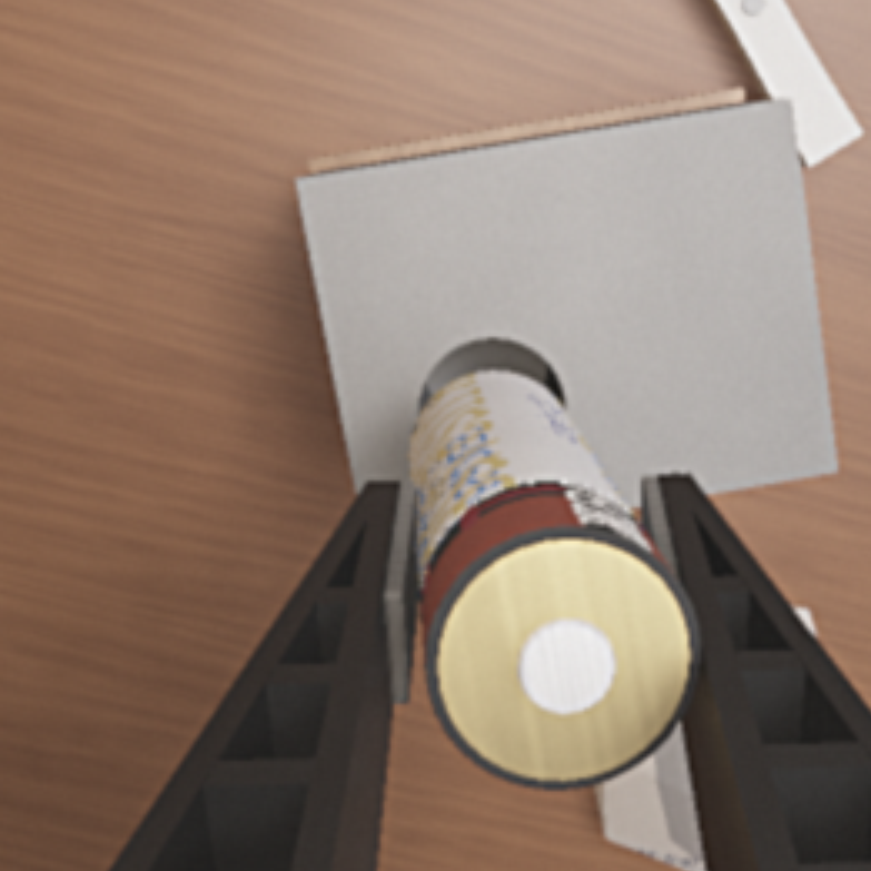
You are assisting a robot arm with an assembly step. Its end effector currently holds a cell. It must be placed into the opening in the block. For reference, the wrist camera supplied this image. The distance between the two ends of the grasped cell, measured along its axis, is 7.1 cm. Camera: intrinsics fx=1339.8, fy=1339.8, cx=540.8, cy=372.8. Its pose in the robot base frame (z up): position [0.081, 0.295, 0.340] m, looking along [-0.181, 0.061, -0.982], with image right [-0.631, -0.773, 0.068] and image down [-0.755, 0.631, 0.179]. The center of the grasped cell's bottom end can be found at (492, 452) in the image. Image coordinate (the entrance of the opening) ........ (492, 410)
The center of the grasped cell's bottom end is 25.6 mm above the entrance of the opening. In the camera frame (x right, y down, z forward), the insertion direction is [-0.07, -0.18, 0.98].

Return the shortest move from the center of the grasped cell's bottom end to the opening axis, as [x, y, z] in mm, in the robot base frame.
[-0.5, -0.6, 0.0]
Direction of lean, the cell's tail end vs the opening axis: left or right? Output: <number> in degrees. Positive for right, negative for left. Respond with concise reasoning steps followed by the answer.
Tip at (492, 452)
50 mm back along its center line: (536, 577)
If it were straight, that would be at (511, 585)
The difference has a component of 25.0 px right
At about 11.16 px/mm, that's 25.0 / 11.16 = 2.2 mm
Its tail end leans asin(2.2 / 50) = 3° that way, so its tip points left
Final answer: +3
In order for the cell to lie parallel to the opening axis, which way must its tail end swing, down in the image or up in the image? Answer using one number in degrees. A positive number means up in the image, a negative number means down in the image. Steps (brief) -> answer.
Tip at (492, 452)
50 mm back along its center line: (536, 577)
If it were straight, that would be at (511, 585)
The difference has a component of 6.3 px up in the image
At about 10.68 px/mm, that's 6.3 / 10.68 = 0.6 mm
Its tail end leans asin(0.6 / 50) = 1° that way, so its tip points down in the image
Final answer: -1
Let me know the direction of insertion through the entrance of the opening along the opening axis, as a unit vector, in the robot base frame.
[0.00, 0.00, -1.00]
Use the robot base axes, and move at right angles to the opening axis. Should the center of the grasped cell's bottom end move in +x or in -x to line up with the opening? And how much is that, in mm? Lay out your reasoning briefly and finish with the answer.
Move right ≈ 0.8 mm, along [-0.63, -0.77, 0.00]
Move down in the image ≈ 0.0 mm, along [-0.77, 0.63, 0.00]
x: 0.8 × -0.63 + 0.0 × -0.77 = -0.5 mm
Final answer: -x, 0.5 mm
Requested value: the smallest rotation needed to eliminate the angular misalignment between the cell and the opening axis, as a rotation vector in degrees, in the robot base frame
[-2, 1, 0]
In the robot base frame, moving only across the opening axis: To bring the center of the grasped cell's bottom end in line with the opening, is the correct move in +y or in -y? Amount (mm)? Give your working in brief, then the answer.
Move right ≈ 0.8 mm, along [-0.63, -0.77, 0.00]
Move down in the image ≈ 0.0 mm, along [-0.77, 0.63, 0.00]
y: 0.8 × -0.77 + 0.0 × 0.63 = -0.6 mm
Final answer: -y, 0.6 mm
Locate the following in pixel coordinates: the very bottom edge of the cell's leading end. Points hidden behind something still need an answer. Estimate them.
(493, 532)
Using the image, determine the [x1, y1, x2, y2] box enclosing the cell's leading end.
[409, 370, 575, 532]
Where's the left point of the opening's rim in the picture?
(418, 411)
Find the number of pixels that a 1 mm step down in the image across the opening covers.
6.8
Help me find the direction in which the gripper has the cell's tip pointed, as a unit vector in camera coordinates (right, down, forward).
[-0.11, -0.17, 0.98]
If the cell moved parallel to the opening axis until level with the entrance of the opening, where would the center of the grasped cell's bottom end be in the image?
(487, 410)
